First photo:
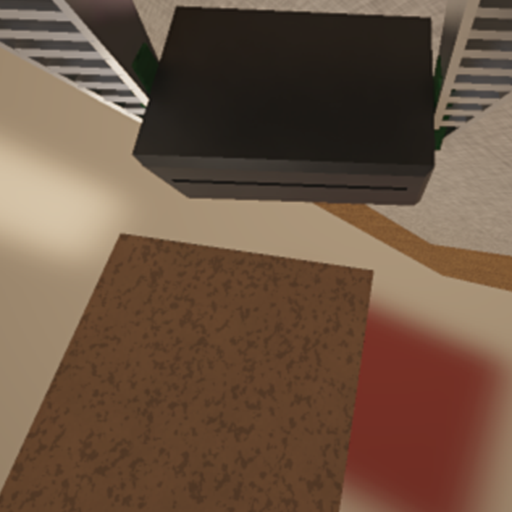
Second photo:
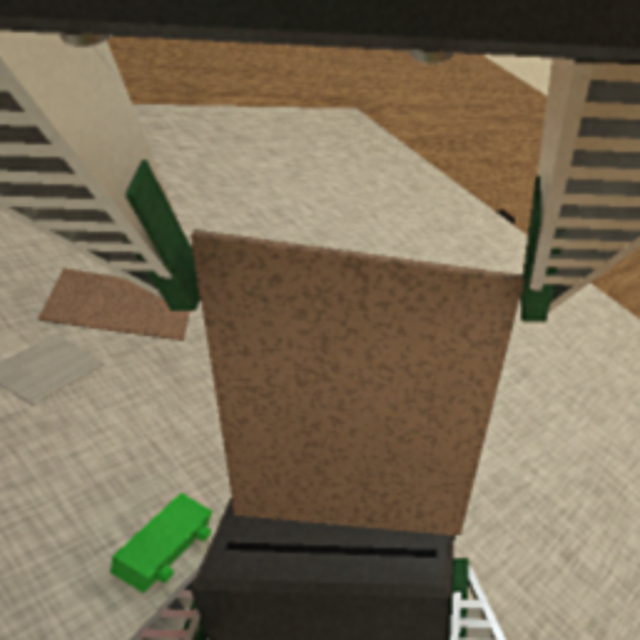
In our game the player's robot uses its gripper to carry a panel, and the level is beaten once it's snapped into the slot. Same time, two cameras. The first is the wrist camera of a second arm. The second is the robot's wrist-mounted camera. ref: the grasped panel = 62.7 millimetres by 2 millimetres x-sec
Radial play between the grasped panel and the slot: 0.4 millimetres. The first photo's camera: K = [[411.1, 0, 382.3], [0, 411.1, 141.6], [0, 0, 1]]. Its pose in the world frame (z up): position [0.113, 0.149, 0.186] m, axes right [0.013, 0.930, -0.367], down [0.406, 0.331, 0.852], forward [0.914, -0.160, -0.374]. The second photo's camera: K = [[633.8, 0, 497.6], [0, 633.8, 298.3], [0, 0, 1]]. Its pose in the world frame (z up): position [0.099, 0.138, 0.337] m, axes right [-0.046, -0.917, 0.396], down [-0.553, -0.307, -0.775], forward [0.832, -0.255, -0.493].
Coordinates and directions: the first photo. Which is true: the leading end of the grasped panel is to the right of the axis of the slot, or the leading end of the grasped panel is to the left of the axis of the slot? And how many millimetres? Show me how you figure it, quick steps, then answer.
Leading end at (246, 252), slot at (290, 184)
Gap along the axis ≈ 18.8 mm
Pushed straight in, it lands at (258, 178)
Its miss has a component of 32.7 px to the left
Scale that way ≈ 3.86 px/mm
Offset = 32.7 / 3.86 = 8.5 mm
Answer: Left, 8.5 mm
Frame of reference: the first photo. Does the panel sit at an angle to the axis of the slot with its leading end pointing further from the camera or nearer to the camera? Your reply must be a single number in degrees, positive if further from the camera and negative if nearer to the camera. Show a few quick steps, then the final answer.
If it were straight, the panel would be seen about 82° from end-on
It's seen about 79° from end-on
Its tail end leans 82 - 79 = 3° nearer to the camera, so its leading end points further from the camera
Answer: 3
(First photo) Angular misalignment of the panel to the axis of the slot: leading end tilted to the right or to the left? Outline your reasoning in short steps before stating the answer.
Leading end at (246, 252)
30 mm back along its center line: (203, 395)
If it were straight, that would be at (223, 395)
The difference has a component of 19.9 px to the left
At about 5.03 px/mm, that's 19.9 / 5.03 = 4.0 mm
Its tail end leans asin(4.0 / 30) = 8° that way, so its leading end points to the right
Answer: Right
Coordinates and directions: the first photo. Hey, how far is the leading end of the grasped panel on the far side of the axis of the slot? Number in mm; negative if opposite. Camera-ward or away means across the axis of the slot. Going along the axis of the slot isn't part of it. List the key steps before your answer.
The first photo: leading end at (246, 252), slot at (290, 184)
The second photo: leading end at (350, 522), slot at (331, 549)
Let g be the gap along the axis, d the offset away from the first photo's camera, and s the offset to the right in the first photo
s ≈ -8.5 mm
In the first photo it looks 17.2 mm out along the axis: 0.96 g + 0.3 d + 0.01 s = 17.2
In the second photo it looks 5.9 mm across the axis (right is positive): 0.54 d - 0.84 s = 5.9
Solving: g = 18.7 mm, d = -2.3 mm
Answer: -2.3
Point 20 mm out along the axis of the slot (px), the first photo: (280, 260)
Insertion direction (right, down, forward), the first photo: [0.03, -0.91, 0.41]
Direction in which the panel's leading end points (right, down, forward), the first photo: [0.14, -0.86, 0.49]
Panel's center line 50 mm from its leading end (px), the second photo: (356, 404)
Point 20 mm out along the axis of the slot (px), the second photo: (325, 506)
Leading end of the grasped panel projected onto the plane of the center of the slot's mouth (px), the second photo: (354, 563)
